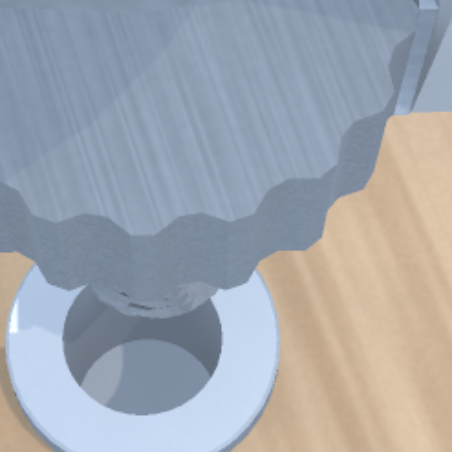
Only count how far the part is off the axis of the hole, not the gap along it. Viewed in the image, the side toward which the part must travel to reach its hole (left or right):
Left

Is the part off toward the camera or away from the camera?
away from the camera
